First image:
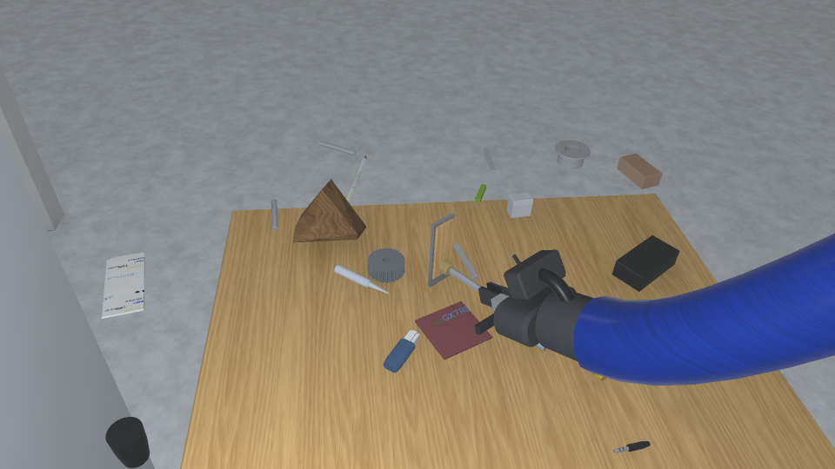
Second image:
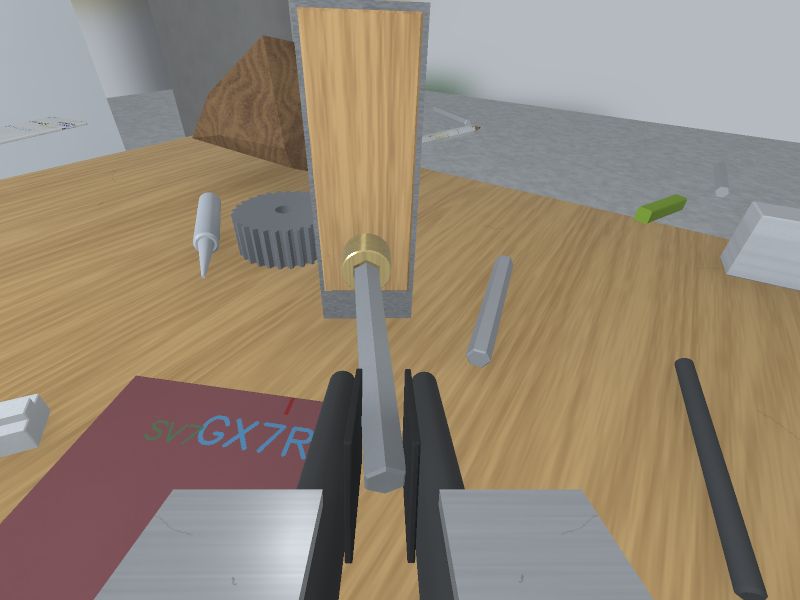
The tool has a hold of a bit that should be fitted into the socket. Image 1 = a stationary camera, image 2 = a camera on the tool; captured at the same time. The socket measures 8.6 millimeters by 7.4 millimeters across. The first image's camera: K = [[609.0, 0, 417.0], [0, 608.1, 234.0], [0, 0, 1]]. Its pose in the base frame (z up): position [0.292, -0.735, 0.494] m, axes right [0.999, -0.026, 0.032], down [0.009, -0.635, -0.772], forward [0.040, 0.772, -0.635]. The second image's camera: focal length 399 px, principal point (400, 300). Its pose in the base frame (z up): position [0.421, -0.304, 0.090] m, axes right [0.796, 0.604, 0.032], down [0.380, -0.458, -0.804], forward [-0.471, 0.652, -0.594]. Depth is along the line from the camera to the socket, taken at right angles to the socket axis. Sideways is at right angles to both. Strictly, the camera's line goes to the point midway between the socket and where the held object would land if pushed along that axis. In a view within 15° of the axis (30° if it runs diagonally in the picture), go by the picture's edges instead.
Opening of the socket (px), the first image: (449, 269)
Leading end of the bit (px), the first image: (450, 270)
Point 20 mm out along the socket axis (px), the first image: (462, 279)
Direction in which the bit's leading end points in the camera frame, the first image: [-0.71, -0.46, 0.53]
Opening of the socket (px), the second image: (366, 272)
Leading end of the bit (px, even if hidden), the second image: (366, 273)
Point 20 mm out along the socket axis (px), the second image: (365, 316)
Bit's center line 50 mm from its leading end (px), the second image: (379, 419)
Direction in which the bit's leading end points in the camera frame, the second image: [-0.12, -0.59, 0.80]
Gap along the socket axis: 1.7 mm
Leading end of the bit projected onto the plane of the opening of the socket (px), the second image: (366, 270)
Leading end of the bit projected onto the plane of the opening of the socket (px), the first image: (449, 269)
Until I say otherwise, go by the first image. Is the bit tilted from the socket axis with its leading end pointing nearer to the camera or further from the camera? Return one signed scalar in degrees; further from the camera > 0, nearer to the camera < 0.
-2
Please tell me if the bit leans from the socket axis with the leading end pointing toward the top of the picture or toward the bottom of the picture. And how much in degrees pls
Down, 3°
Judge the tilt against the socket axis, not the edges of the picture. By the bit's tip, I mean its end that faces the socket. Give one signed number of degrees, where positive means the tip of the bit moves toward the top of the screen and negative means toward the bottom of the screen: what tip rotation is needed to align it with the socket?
3
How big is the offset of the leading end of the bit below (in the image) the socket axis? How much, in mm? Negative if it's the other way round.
-0.4
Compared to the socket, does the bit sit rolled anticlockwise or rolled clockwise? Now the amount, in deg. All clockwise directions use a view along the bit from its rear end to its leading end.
0°
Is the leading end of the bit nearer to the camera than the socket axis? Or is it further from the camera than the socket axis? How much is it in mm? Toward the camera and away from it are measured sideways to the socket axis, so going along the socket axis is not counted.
Nearer, 0.6 mm
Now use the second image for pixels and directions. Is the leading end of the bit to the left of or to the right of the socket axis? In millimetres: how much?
Left, 0.1 mm
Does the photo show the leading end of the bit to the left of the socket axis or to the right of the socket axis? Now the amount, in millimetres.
Left, 0.1 mm
